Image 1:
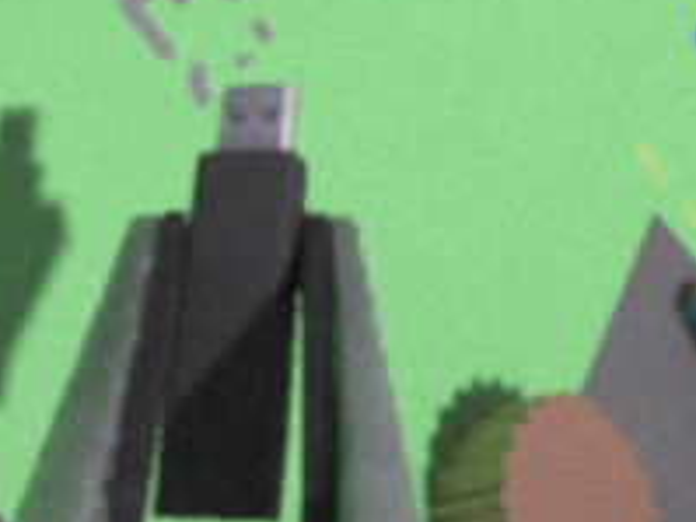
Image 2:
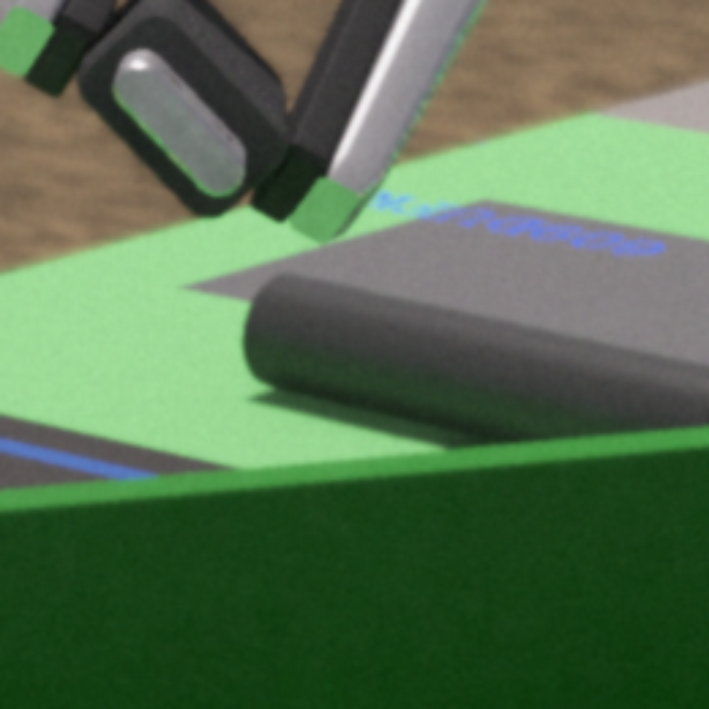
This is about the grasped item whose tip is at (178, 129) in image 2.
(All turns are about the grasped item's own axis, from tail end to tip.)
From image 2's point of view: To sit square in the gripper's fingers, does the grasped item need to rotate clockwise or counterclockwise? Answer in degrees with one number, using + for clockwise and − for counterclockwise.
-17
